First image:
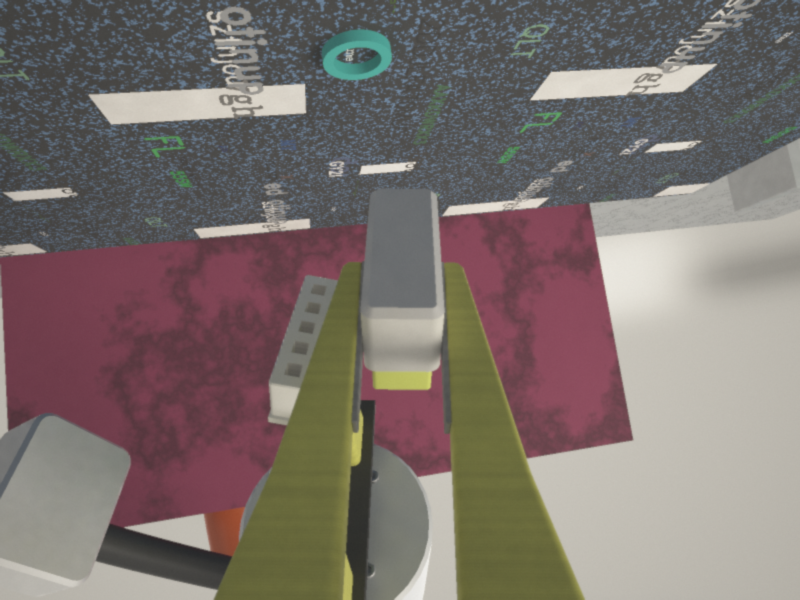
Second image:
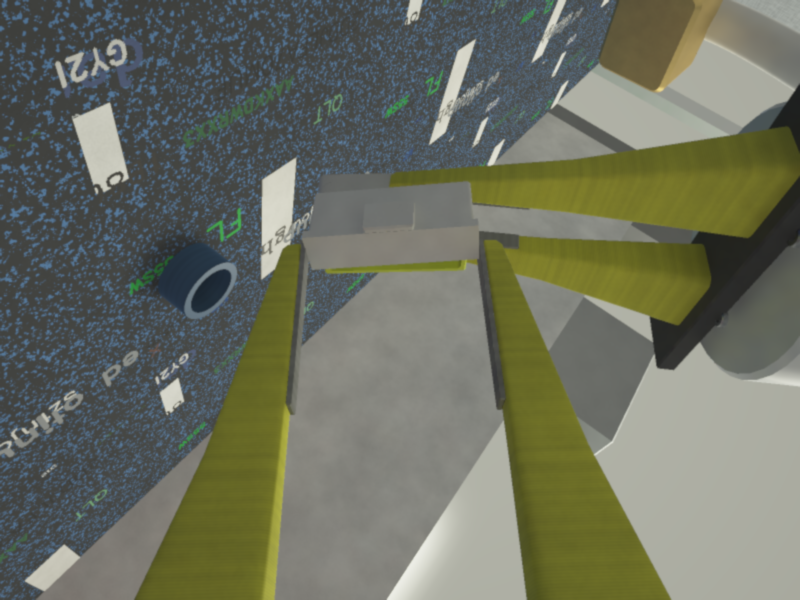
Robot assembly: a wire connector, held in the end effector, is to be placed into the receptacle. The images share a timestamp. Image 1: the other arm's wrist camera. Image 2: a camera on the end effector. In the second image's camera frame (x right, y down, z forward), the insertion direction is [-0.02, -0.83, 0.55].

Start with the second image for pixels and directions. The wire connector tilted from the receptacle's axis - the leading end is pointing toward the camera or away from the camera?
Away
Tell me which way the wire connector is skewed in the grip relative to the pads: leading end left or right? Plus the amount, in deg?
Right, 3°
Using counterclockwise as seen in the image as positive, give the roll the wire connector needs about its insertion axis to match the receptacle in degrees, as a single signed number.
-6
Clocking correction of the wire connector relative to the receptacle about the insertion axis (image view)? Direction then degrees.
CW 6 deg
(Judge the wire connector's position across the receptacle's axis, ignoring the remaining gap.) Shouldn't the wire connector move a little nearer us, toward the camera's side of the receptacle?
No
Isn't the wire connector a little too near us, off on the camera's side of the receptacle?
Yes
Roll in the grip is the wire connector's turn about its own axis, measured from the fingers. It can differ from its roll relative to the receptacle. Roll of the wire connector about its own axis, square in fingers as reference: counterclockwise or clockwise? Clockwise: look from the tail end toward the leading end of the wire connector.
Counterclockwise
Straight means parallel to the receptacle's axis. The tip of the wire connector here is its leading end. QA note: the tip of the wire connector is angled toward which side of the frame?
Right
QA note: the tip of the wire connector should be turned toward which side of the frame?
Left
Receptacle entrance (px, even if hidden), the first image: [402, 324]
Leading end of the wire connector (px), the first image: [307, 327]
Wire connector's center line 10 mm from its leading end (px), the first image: [306, 353]
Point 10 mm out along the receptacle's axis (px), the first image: [402, 353]
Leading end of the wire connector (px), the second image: [393, 202]
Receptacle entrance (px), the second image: [395, 259]
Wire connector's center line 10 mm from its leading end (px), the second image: [392, 233]
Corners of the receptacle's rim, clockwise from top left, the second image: [326, 249], [463, 246], [460, 268], [330, 271]
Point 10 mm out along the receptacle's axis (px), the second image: [396, 292]
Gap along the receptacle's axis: 1.2 mm
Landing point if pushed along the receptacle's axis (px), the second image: [393, 198]
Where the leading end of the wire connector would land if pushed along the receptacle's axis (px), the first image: [306, 323]
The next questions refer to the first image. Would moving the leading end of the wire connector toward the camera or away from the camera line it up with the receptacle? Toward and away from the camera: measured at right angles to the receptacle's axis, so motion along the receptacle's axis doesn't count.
Toward
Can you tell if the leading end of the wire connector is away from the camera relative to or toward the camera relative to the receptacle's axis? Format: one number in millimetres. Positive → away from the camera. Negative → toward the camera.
2.8
